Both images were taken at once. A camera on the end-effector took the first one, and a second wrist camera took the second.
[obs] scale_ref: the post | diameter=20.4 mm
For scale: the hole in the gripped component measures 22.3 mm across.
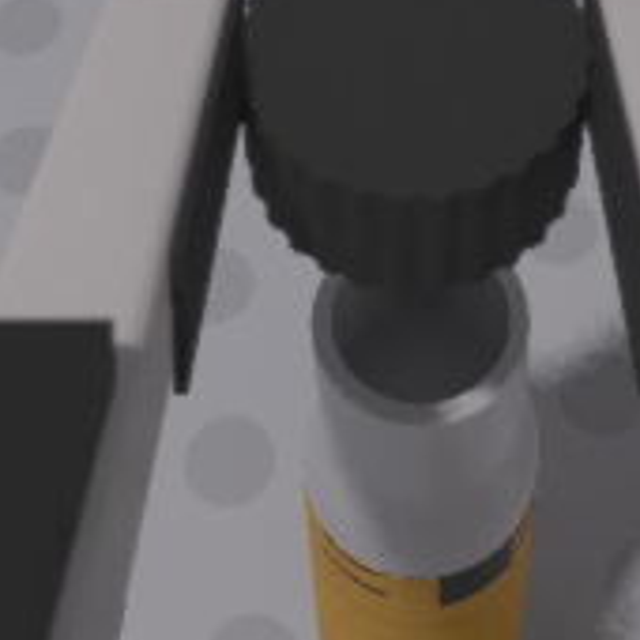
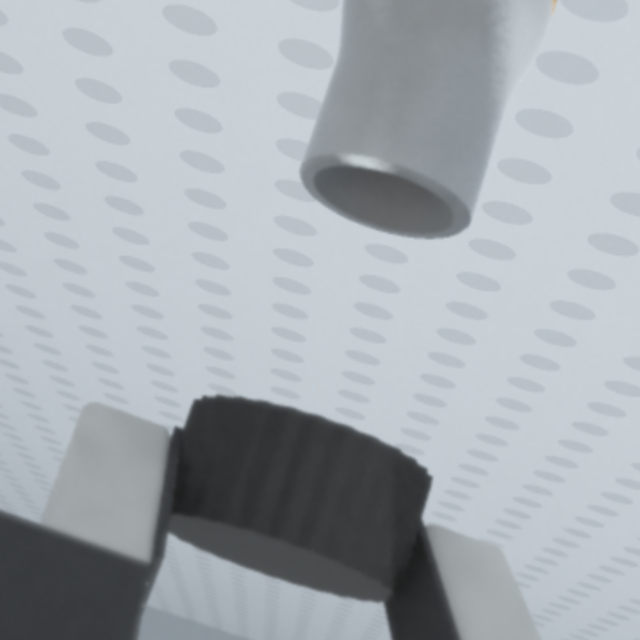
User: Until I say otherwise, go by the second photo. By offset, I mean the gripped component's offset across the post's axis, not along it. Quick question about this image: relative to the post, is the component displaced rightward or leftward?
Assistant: It's displaced rightward.
